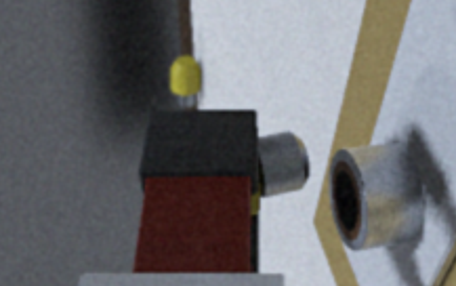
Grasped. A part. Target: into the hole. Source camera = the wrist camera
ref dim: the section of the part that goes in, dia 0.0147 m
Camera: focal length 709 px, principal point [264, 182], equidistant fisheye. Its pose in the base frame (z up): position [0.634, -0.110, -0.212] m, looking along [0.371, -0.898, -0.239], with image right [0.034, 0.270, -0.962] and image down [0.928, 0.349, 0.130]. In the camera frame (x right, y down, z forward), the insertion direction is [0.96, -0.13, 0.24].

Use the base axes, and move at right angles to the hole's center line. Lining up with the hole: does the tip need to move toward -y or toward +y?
+y
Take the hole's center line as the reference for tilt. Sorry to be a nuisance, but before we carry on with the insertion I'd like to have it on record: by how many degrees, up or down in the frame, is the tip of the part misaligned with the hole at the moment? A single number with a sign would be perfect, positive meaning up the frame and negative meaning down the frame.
+5°
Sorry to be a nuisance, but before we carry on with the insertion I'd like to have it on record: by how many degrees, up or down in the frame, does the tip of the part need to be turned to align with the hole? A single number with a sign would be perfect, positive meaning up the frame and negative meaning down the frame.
-5°
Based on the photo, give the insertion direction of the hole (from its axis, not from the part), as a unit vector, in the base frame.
[0.00, 0.00, -1.00]
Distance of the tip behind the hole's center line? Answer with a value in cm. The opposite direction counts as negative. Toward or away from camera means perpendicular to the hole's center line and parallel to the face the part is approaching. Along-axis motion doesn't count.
-0.10
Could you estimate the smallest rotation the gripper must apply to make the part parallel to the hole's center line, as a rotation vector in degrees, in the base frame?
[0, -5, 0]
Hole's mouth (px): [346, 200]
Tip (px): [303, 158]
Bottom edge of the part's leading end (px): [307, 179]
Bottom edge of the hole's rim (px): [350, 231]
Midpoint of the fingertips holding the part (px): [207, 169]
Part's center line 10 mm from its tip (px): [263, 166]
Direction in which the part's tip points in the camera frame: [0.96, -0.21, 0.20]
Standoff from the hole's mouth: 0.99 cm
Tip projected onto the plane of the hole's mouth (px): [341, 153]
